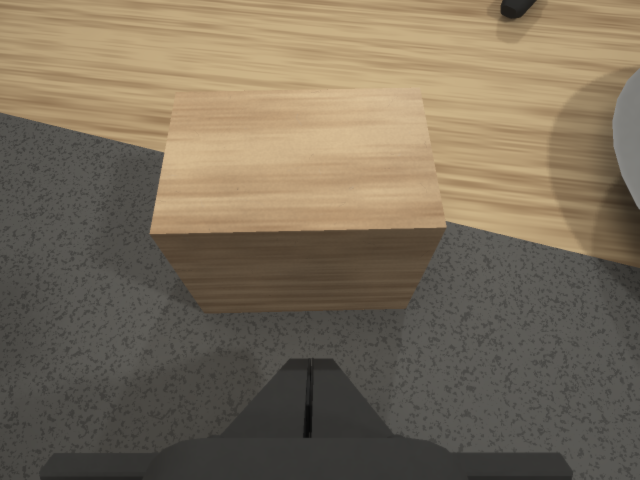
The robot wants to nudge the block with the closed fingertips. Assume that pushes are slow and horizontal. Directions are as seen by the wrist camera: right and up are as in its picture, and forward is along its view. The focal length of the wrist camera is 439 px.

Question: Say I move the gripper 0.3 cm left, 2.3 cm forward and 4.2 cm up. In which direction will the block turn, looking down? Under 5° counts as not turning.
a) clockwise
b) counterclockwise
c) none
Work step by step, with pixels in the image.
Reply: The push goes from (311, 374) to (305, 237).
In the image, it goes mostly up.
The center of mass is at (302, 211). Projected to the push's height, it's at (301, 203).
The push's line passes through the center of mass.
Pushing up, through the center of mass, slides it with almost no turn.
Answer: c
